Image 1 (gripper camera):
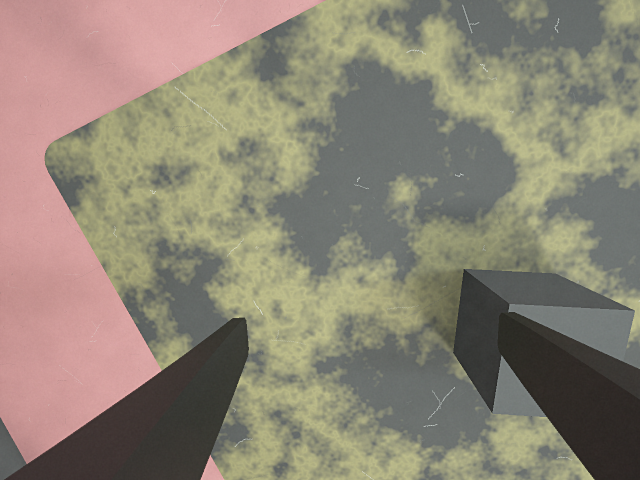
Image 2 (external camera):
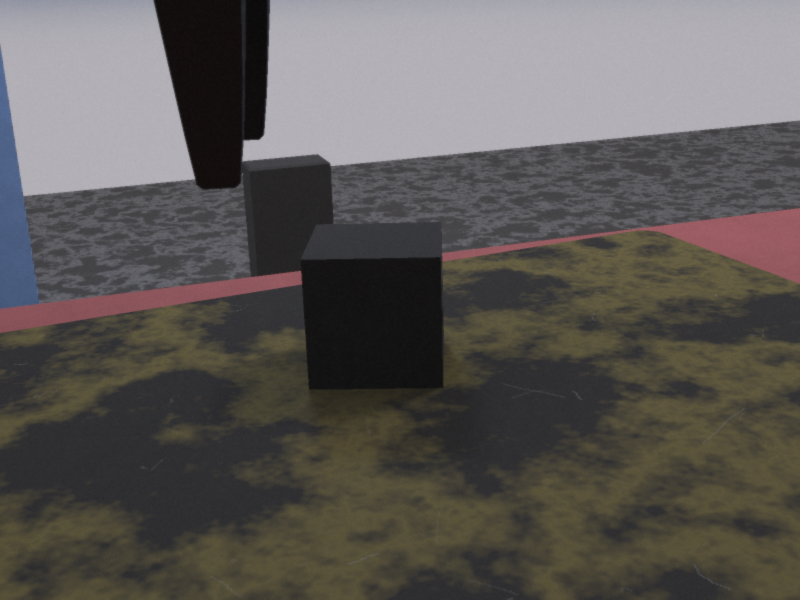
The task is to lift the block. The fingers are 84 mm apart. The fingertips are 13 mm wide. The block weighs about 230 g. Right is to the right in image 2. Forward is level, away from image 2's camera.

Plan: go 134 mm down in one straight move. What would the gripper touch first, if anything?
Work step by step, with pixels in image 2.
Path of the gripper's tip: (234, 161) to (262, 486)
Height above the table: 125 mm to -9 mm
After 126 mm, a finger hits the table at (257, 424).
Answer: The table
